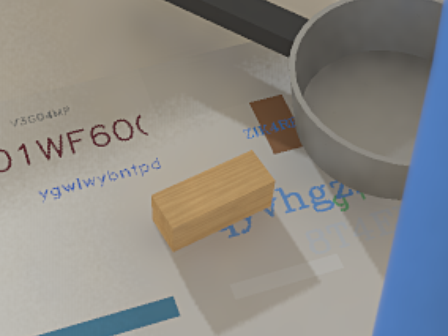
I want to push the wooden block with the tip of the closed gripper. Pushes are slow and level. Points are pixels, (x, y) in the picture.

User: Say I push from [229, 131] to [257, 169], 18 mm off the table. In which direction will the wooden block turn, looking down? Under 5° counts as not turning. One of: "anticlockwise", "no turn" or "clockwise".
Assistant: clockwise
